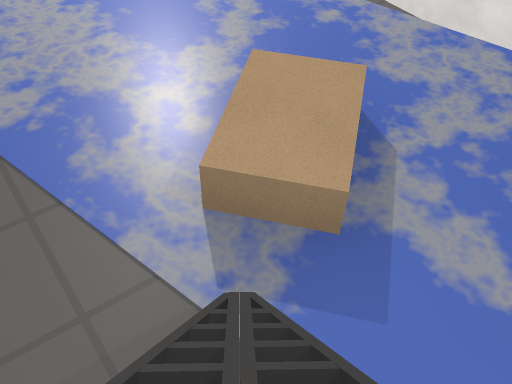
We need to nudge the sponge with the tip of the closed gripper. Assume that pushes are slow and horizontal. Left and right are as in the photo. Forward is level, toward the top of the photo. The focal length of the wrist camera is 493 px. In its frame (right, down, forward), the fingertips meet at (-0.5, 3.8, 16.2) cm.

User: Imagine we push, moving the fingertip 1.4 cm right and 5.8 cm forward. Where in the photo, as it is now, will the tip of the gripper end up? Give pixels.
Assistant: (275, 183)

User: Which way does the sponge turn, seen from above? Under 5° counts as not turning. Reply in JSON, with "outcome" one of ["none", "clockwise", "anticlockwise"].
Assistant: {"outcome": "none"}

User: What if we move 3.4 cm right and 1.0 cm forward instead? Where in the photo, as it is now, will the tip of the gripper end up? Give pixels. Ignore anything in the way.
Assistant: (339, 283)

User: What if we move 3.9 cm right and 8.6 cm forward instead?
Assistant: (330, 139)

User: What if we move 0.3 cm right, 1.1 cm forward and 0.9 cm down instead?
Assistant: (247, 295)

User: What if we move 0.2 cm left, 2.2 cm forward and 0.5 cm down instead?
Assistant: (235, 261)
